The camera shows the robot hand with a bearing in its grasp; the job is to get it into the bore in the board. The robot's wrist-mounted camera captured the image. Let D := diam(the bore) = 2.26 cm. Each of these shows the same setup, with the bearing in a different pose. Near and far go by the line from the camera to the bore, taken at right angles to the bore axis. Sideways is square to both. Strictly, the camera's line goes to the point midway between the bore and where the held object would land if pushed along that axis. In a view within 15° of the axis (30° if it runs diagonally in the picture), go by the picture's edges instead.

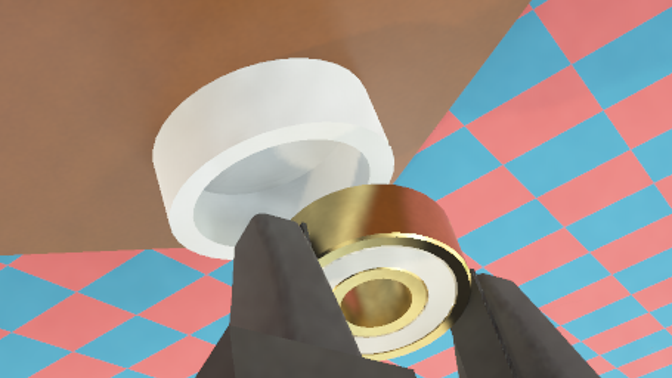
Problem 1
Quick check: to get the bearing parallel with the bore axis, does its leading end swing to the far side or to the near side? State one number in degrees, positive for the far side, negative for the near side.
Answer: -17.9
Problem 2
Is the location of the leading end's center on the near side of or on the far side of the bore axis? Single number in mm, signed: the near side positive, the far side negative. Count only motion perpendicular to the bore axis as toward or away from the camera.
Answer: -6
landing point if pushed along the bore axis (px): x=342, y=202
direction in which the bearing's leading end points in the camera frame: [0.00, -0.69, 0.72]

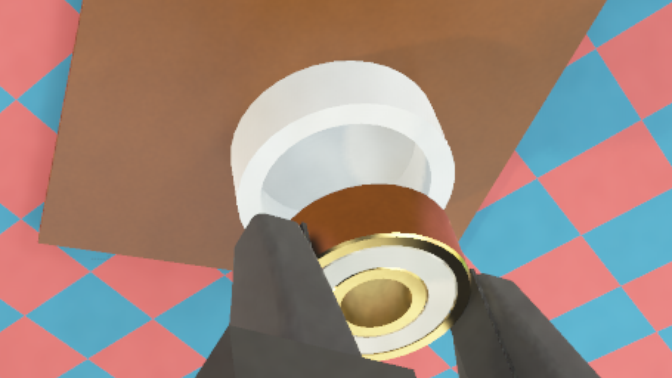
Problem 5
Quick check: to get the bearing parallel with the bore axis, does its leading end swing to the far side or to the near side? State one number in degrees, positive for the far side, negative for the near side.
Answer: 0.0
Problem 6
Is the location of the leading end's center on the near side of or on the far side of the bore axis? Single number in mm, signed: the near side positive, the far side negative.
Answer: 0
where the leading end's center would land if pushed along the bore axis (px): x=344, y=193
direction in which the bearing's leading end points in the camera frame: [0.00, -0.69, 0.72]

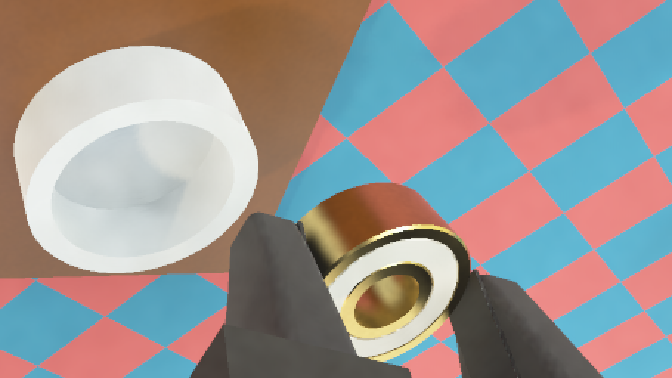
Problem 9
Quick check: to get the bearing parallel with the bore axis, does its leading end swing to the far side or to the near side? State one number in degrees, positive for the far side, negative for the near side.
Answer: -6.5
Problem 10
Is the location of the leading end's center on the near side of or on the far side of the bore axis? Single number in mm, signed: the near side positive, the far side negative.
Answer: -17
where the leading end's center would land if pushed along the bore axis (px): x=328, y=209
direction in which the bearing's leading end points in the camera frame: [-0.28, -0.62, 0.74]

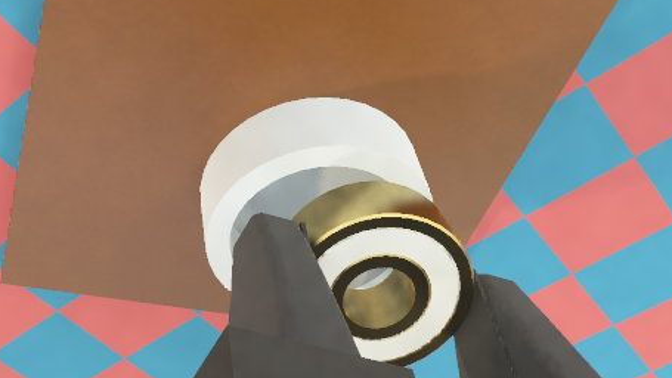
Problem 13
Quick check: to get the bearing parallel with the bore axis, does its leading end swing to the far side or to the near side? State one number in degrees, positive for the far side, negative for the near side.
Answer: -13.6
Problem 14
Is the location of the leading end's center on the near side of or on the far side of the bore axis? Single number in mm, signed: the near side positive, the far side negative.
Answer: -3
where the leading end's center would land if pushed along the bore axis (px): x=357, y=245
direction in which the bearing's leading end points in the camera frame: [0.01, -0.49, 0.87]

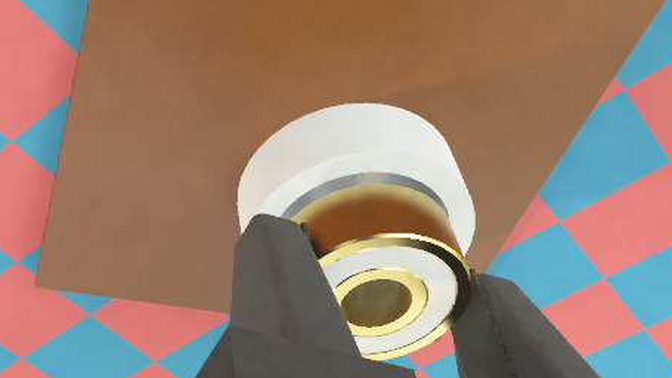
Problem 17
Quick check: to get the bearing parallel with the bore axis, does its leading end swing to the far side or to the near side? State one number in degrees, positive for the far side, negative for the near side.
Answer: 0.3
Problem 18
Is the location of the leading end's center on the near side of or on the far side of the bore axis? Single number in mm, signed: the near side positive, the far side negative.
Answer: 0
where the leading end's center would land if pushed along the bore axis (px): x=358, y=241
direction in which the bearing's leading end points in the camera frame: [-0.01, -0.69, 0.72]

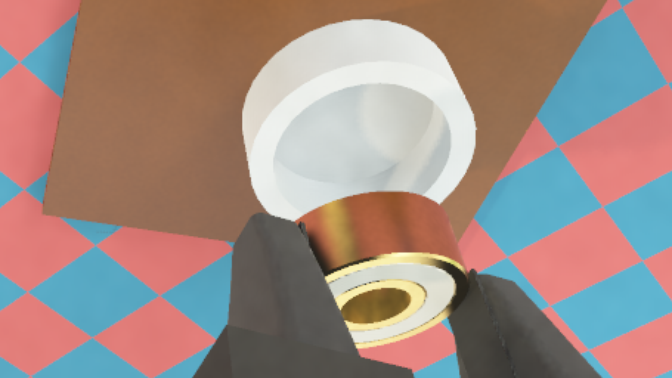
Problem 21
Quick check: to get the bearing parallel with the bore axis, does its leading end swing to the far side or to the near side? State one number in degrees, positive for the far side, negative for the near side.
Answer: 13.7
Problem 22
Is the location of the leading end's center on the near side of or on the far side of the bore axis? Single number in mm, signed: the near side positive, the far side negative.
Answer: -4
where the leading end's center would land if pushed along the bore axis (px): x=342, y=189
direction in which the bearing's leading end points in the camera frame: [-0.09, -0.83, 0.55]

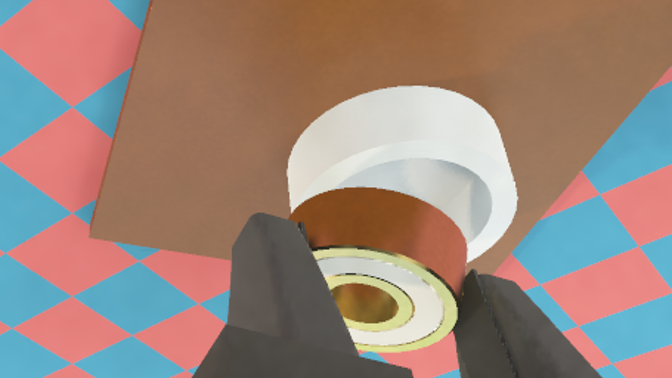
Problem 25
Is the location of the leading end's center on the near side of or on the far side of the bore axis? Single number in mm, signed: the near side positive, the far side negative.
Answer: 5
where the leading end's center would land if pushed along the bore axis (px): x=365, y=198
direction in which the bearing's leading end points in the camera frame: [0.30, -0.79, 0.53]
